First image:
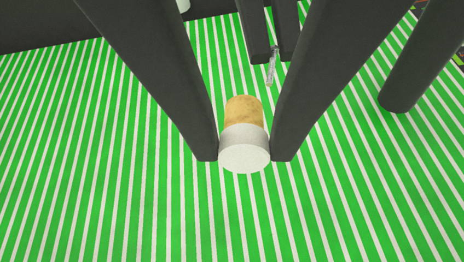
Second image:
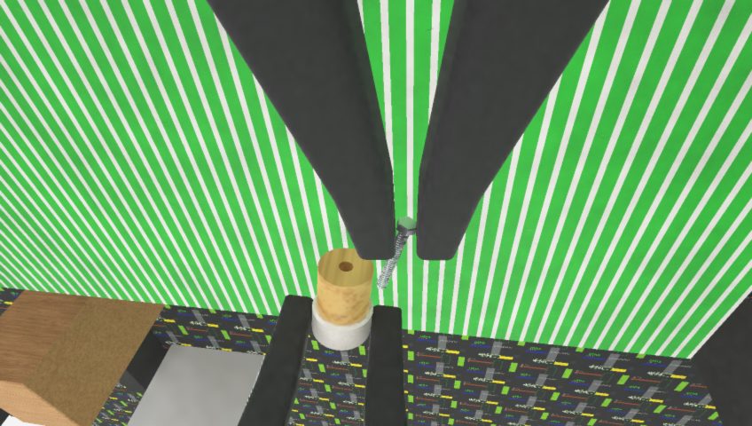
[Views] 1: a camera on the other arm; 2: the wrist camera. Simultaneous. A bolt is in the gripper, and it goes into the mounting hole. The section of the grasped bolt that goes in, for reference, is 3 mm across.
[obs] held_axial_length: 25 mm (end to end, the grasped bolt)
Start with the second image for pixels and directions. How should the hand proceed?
Swing the bolt's back end 9 deg to the left and 5 deg further from the camera, pivoting on its leading end. Move the bolt 11 mm to the left and 10 mm further from the camera. Then guide it straight in.
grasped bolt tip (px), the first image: x=268, y=84
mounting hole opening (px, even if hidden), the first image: x=243, y=108
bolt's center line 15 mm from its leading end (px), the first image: x=272, y=62
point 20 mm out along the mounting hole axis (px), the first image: x=243, y=80
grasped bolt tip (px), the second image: x=381, y=285
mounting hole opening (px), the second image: x=346, y=266
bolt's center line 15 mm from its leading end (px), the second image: x=396, y=250
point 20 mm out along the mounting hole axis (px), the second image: x=350, y=214
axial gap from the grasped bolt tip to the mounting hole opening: 4 mm
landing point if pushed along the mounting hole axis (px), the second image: x=379, y=295
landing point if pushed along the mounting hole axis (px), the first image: x=269, y=91
